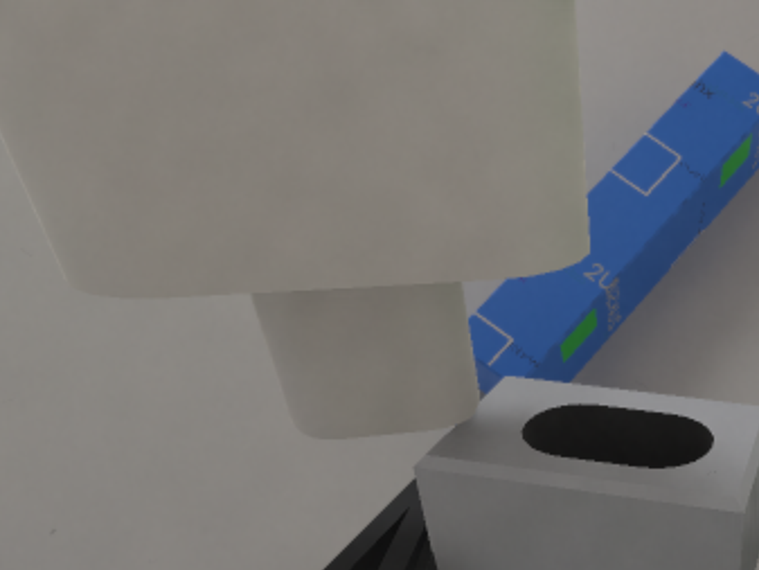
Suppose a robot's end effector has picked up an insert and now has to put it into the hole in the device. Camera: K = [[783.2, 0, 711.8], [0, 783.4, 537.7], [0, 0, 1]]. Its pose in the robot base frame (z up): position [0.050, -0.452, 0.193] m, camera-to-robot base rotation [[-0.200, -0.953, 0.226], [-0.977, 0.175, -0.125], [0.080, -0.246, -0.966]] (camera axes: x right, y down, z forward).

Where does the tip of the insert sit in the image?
(389, 413)
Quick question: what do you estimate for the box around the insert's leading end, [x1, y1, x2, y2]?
[297, 391, 476, 439]
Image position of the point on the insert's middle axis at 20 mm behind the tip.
(351, 251)
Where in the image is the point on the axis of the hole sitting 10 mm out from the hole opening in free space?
(614, 362)
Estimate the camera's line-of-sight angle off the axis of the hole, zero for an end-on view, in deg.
61.7
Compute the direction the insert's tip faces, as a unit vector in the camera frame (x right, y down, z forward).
[-0.03, 0.81, 0.58]
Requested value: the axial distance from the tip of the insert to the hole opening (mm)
3.3
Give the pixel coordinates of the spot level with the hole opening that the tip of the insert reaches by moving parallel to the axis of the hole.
(395, 437)
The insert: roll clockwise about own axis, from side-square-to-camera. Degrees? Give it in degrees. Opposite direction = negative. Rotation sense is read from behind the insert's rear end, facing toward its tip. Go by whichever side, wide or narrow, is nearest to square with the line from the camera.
8.2
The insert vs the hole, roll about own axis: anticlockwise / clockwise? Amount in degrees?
27.1° anticlockwise
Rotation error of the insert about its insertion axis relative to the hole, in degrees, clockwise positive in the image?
-27.1
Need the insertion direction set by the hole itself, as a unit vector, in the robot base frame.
[-0.63, 0.10, -0.77]
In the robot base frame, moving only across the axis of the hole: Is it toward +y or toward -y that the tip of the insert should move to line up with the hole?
-y
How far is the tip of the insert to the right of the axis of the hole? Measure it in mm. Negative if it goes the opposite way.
-28.1
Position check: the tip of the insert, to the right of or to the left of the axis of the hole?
Left
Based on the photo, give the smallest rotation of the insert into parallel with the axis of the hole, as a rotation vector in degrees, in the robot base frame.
[0, 0, 0]
